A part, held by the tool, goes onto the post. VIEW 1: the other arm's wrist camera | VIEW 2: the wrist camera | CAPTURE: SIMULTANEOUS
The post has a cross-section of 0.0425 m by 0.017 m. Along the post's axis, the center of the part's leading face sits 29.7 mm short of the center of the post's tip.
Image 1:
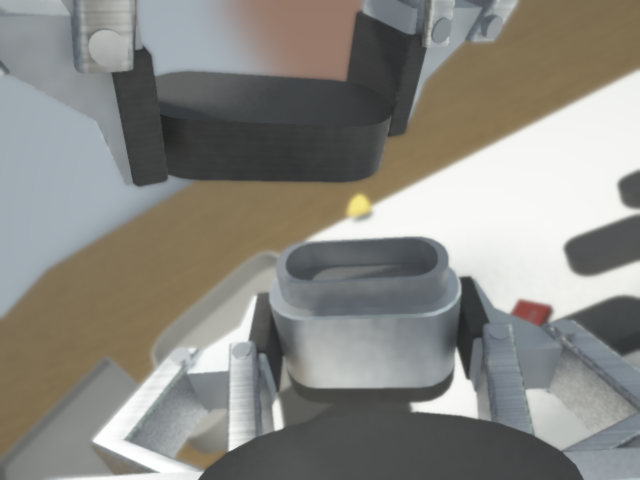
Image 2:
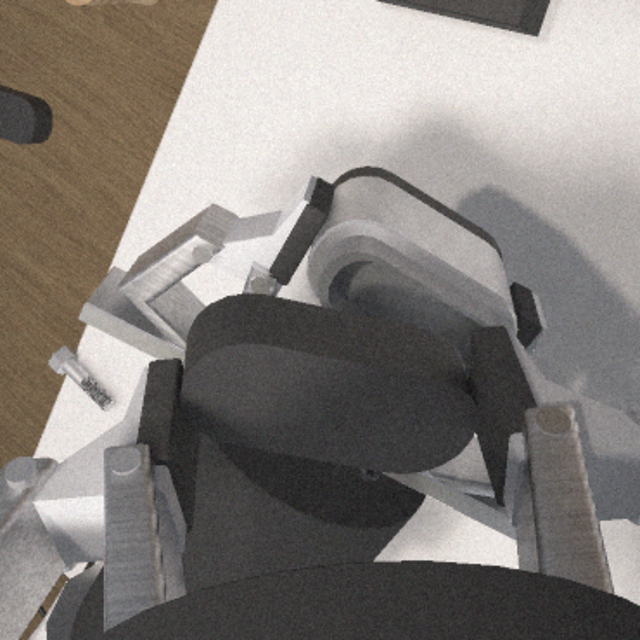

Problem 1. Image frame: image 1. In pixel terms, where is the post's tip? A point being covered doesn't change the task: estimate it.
(360, 258)
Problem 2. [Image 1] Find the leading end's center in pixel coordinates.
(268, 153)
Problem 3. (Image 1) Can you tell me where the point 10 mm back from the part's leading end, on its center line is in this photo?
(270, 107)
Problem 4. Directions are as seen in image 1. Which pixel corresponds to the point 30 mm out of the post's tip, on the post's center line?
(350, 144)
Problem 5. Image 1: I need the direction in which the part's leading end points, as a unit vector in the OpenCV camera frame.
[-0.12, 0.76, 0.64]
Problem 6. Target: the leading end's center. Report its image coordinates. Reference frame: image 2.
(325, 360)
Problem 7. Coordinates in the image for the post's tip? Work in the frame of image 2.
(411, 321)
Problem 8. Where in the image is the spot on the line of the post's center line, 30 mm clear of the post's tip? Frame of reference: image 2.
(411, 409)
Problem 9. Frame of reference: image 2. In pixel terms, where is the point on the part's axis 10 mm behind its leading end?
(330, 403)
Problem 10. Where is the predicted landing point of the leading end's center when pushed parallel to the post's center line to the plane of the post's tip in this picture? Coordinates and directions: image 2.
(339, 280)
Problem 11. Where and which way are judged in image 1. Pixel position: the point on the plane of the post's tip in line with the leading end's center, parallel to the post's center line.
(291, 262)
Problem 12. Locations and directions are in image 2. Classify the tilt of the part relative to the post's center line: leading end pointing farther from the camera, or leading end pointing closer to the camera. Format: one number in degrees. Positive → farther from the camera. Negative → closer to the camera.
-10
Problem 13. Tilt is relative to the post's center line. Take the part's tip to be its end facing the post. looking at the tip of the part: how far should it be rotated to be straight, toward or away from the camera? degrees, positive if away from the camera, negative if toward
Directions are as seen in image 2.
+10°
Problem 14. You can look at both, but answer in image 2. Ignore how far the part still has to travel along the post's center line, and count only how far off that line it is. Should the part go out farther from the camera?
Yes
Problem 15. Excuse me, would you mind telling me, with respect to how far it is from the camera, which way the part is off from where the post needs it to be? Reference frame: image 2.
Too near the camera
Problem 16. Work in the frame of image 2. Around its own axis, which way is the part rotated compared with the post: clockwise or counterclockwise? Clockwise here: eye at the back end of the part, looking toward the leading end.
counterclockwise
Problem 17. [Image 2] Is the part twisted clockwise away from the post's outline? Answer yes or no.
No
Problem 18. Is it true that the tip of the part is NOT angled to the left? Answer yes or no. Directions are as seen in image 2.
no
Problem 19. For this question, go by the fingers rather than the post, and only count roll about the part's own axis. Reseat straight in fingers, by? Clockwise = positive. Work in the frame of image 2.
-23°
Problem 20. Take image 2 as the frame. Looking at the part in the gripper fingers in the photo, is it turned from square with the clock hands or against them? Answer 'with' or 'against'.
with
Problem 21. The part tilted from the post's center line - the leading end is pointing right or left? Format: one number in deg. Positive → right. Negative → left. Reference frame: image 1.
-13
